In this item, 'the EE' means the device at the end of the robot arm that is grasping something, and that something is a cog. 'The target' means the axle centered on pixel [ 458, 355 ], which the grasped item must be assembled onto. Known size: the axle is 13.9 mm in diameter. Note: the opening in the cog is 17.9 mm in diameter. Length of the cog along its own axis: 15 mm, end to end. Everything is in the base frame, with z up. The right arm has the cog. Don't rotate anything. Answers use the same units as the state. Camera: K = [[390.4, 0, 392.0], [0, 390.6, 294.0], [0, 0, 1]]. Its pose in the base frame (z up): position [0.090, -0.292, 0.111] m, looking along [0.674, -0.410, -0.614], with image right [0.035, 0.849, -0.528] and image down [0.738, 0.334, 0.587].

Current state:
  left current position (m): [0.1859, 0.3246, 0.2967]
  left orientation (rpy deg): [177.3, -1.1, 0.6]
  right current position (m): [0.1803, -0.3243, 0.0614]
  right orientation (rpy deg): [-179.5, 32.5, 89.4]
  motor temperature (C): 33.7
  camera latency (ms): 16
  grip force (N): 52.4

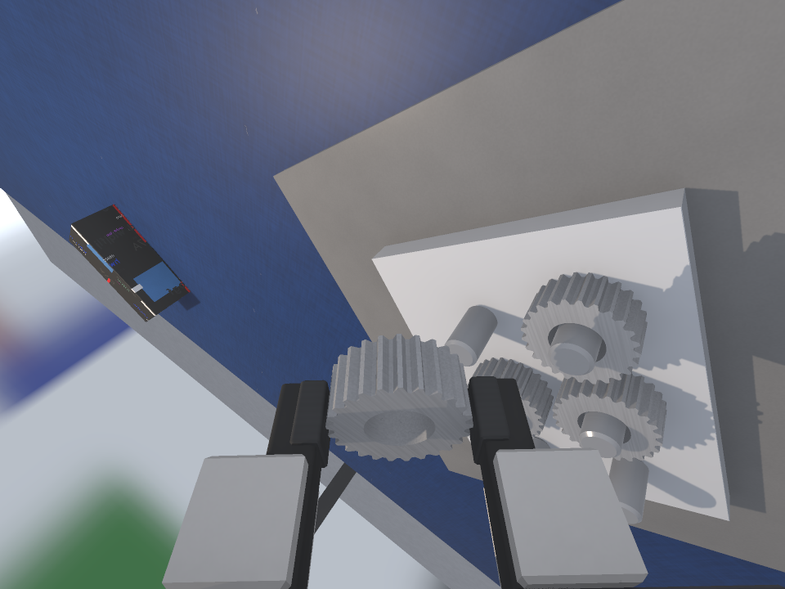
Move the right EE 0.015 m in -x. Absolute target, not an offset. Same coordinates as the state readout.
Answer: [0.1653, -0.3243, 0.0614]
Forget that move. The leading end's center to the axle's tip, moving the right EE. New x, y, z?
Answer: [0.2110, -0.3213, 0.0223]
